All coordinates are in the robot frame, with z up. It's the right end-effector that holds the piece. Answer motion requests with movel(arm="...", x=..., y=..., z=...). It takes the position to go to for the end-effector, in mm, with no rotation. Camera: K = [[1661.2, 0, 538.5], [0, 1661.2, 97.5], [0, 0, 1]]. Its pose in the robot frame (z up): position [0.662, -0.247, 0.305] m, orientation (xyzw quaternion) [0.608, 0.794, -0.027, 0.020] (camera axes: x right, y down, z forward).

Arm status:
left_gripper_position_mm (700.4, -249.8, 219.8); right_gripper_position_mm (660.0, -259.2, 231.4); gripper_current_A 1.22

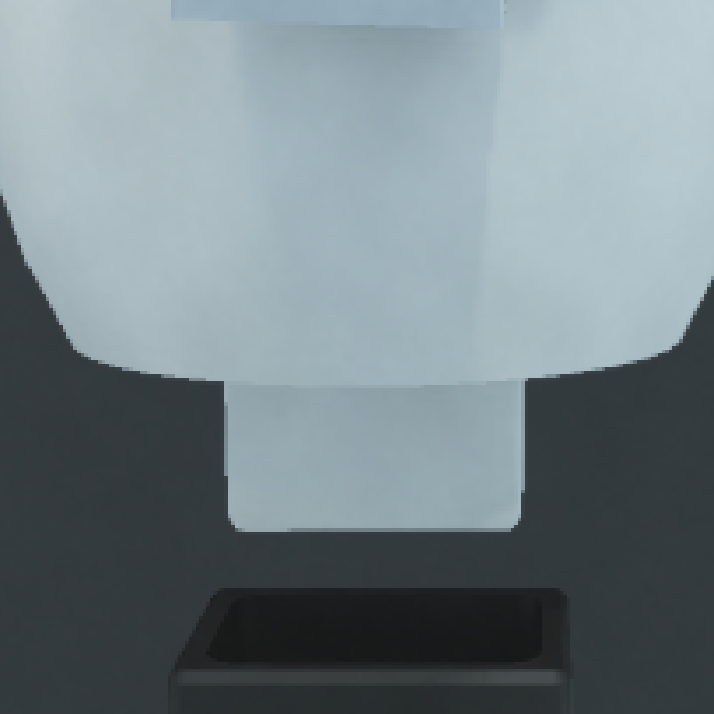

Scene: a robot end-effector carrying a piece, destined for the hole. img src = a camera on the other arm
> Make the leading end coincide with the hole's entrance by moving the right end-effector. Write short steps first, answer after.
Now at (660.0, -259.2, 231.4)
Move by (5.5, 1.4, -0.2)
x: 660.0 + 5.5 = 665.5
y: -259.2 + 1.4 = -257.8
z: 231.4 - 0.2 = 231.2
Answer: movel(arm="right", x=665.5, y=-257.8, z=231.2)
